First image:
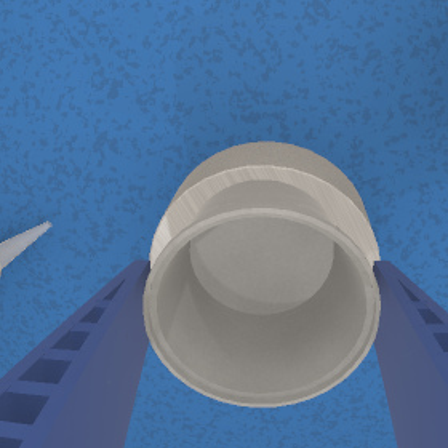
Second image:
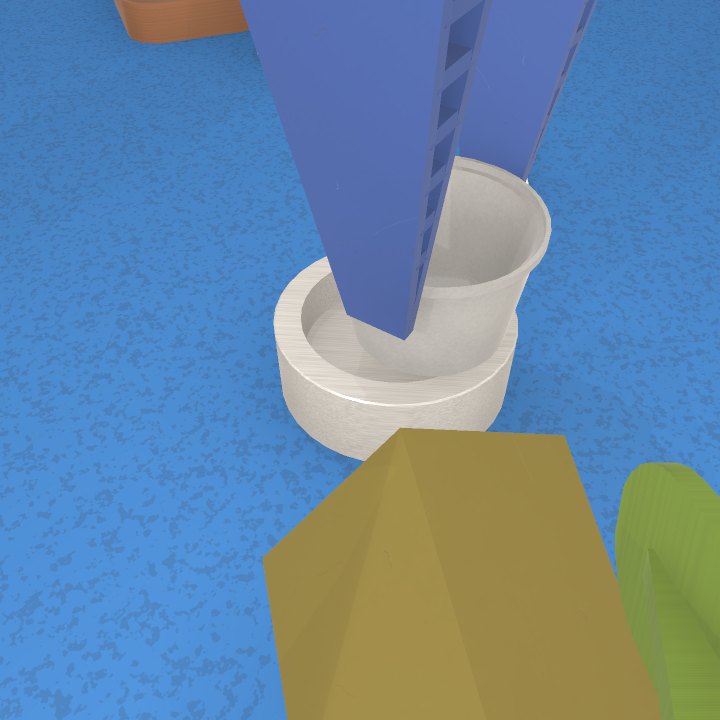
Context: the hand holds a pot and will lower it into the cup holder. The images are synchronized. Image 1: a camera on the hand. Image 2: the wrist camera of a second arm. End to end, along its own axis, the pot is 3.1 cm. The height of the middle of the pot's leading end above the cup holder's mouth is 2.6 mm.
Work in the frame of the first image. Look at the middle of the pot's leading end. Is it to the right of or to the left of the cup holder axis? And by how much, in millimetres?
Left, 1.2 mm

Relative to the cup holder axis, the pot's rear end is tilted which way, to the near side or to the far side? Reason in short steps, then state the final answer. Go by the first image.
If it were straight, the pot would be seen about 28° from end-on
It's seen about 26° from end-on
Its rear end leans 28 - 26 = 2° to the near side, so its leading end points to the far side
=> Near side

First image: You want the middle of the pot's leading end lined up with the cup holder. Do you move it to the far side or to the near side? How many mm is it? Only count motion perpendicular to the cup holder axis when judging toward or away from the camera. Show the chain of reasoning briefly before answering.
The first image: leading end at [261, 252], cup holder at [263, 278]
The second image: leading end at [428, 317], cup holder at [395, 313]
Let g be the gap along the axis, d the offset away from the first image's camera, and s the offset to the right in the first image
s ≈ -1.2 mm
In the first image it looks -6.5 mm out along the axis: 0.51 g + 0.86 d + 0.01 s = -6.5
In the second image it looks -0.8 mm out along the axis: 0.75 g + 0.37 d - 0.55 s = -0.8
Solving: g = 2.5 mm, d = -9.0 mm
=> Far side, 9.0 mm

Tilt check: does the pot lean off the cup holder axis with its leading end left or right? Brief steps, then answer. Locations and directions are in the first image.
Leading end at [261, 252]
30 mm back along its center line: [261, 319]
If it were straight, that would be at [254, 322]
The difference has a component of 7.0 px right
At about 5.05 px/mm, that's 7.0 / 5.05 = 1.4 mm
Its rear end leans asin(1.4 / 30) = 3° that way, so its leading end points left
=> Left

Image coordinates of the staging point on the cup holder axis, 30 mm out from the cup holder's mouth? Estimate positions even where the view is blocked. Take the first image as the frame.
[257, 349]

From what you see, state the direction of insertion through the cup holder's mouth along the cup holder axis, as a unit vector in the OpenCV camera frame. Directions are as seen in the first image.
[0.06, -0.44, 0.90]

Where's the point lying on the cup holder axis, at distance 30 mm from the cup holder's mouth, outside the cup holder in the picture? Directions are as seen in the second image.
[399, 211]

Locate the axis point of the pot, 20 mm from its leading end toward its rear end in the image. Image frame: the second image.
[433, 254]

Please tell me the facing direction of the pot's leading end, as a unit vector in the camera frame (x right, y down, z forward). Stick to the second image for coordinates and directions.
[0.01, 0.66, 0.75]

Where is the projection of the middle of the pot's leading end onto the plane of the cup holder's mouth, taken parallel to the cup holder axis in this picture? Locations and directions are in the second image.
[427, 325]

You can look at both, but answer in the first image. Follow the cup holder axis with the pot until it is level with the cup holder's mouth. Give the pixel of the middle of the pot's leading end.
[262, 247]

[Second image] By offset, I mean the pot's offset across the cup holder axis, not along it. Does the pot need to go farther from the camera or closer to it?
Farther from the camera, by 3.8 mm.

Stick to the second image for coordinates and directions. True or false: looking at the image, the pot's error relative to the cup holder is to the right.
True

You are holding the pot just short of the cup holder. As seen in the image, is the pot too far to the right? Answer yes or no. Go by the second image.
Yes
